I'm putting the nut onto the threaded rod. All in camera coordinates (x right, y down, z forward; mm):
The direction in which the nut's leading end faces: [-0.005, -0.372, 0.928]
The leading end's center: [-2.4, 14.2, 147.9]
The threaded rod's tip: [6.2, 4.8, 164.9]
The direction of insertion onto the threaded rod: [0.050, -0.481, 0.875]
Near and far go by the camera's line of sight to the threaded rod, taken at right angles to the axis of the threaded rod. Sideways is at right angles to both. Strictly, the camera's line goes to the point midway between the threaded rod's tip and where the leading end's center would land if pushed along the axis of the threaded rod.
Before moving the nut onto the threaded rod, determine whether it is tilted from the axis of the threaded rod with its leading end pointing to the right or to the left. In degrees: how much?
3° left
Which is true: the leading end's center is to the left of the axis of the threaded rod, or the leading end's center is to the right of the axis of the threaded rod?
Left
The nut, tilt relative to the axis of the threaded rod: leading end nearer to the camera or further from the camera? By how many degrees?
7° further
